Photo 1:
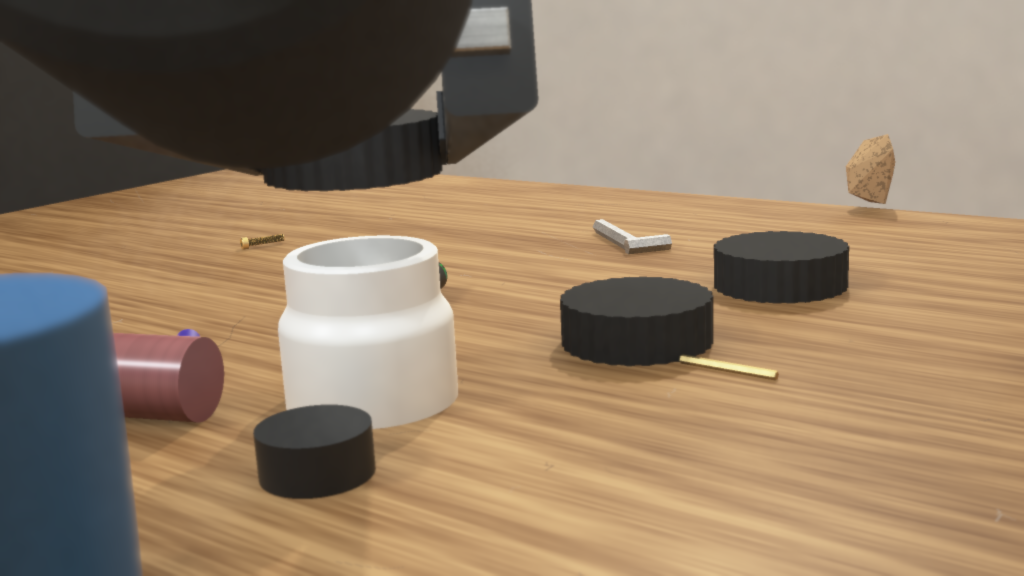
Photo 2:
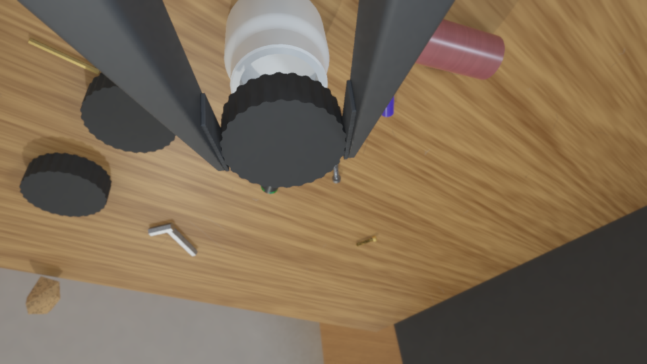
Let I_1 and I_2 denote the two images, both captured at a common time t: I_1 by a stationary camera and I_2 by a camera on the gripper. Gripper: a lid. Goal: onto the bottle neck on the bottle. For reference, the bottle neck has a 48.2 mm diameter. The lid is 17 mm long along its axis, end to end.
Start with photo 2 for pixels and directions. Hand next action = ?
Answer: It's lined up and straight, so guide it straight on.
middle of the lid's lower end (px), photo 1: [354, 175]
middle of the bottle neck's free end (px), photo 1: [360, 251]
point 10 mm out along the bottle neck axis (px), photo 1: [357, 220]
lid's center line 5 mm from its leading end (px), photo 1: [352, 159]
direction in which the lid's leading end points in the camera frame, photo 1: [0.05, 0.97, 0.26]
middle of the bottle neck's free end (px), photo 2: [279, 88]
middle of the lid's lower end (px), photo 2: [282, 121]
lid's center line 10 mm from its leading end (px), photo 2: [283, 137]
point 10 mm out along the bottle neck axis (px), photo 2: [280, 101]
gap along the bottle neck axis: 24.2 mm
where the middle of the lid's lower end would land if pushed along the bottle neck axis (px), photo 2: [279, 88]
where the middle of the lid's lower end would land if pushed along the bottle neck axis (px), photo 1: [360, 251]

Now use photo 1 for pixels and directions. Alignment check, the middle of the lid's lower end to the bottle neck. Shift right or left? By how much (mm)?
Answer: 0.0 mm
